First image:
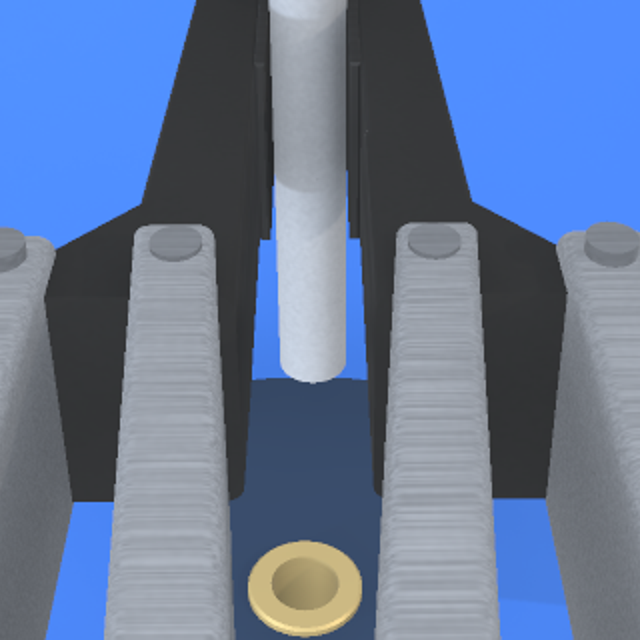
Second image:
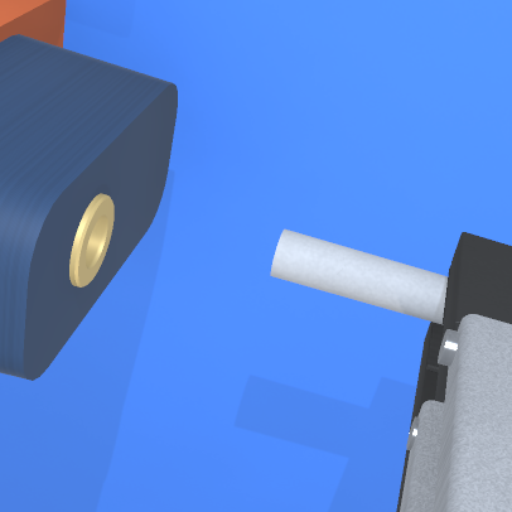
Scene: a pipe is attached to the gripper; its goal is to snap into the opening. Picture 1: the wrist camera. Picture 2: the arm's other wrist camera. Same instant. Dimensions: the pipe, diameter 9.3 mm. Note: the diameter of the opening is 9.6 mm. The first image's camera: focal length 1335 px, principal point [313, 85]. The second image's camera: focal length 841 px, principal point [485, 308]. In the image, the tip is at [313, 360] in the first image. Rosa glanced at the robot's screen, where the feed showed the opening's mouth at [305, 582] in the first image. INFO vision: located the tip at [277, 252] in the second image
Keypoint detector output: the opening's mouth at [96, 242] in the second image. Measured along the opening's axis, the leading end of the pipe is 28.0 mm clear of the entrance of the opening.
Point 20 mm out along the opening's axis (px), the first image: [305, 477]
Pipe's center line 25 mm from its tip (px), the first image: [311, 214]
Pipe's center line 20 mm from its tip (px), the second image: [380, 282]
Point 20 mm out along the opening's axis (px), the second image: [215, 275]
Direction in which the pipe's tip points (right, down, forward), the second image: [-0.95, -0.27, -0.14]
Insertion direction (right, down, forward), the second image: [-0.94, -0.27, -0.18]
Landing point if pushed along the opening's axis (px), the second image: [126, 208]
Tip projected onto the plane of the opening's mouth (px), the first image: [311, 506]

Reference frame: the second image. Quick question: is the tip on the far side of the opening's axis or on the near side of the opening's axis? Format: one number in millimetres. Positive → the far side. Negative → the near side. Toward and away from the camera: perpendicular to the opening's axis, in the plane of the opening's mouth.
13

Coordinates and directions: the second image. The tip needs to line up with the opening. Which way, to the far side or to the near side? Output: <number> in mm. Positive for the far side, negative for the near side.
-13

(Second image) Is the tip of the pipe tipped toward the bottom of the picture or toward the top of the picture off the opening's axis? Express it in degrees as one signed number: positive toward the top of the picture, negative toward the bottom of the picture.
0

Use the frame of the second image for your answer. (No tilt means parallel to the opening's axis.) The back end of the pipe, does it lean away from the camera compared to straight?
No

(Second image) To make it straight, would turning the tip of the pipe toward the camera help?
Yes

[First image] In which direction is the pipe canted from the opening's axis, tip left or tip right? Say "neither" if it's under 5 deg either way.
neither

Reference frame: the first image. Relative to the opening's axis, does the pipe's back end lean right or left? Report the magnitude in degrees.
1 deg left

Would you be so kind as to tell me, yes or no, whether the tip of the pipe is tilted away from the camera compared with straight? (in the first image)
Yes

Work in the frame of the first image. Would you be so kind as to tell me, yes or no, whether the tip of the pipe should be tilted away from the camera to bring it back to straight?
No
